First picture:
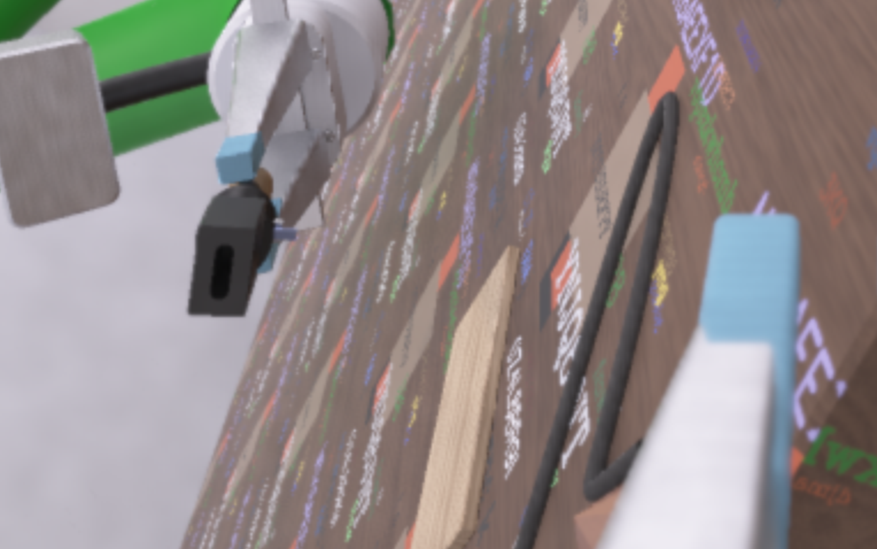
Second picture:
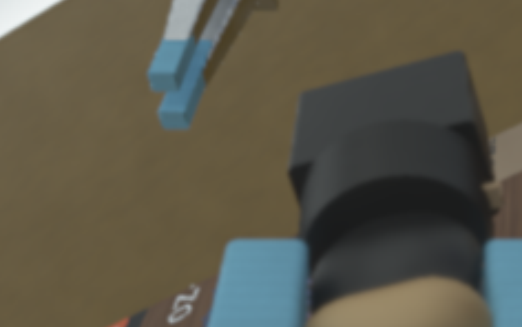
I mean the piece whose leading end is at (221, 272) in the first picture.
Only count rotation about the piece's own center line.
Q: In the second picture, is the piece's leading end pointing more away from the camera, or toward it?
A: away

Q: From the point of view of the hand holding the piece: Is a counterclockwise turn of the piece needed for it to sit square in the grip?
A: no
